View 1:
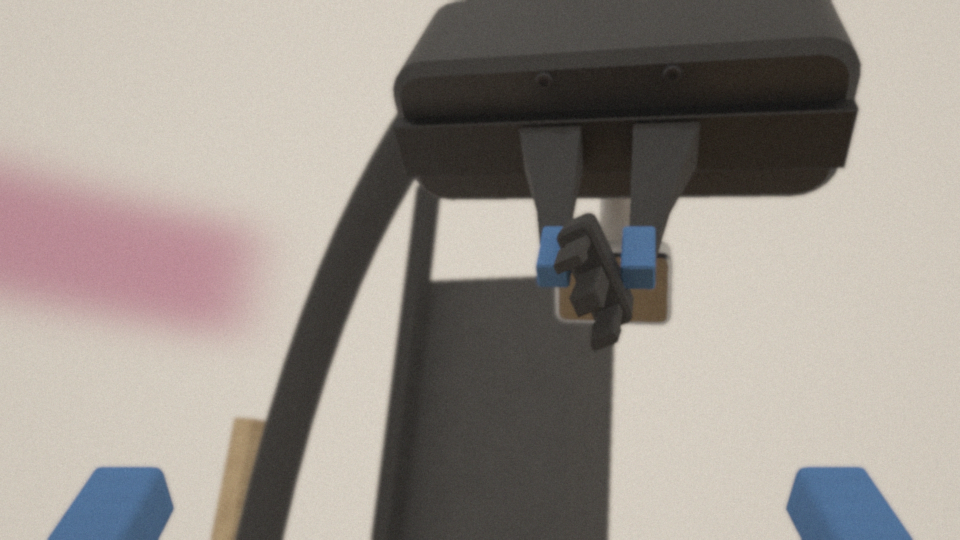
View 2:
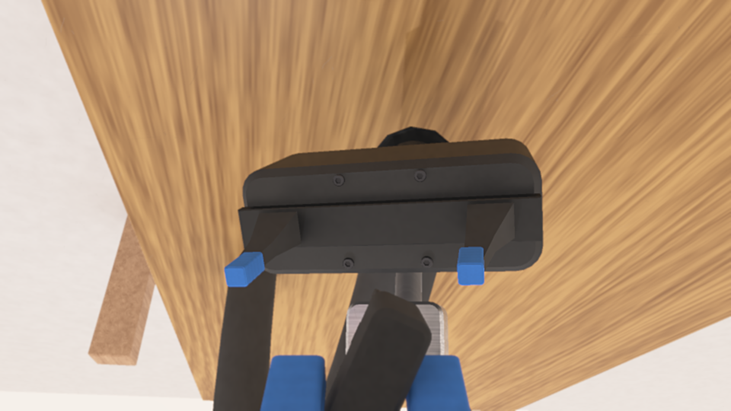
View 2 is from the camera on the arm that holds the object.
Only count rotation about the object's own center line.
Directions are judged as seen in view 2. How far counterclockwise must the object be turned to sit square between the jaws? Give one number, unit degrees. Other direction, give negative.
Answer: 24.2

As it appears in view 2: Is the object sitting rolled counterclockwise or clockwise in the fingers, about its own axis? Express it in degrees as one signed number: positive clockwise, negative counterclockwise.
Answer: 24.2

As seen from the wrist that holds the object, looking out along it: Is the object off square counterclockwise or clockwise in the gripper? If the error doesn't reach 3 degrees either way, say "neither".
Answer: clockwise
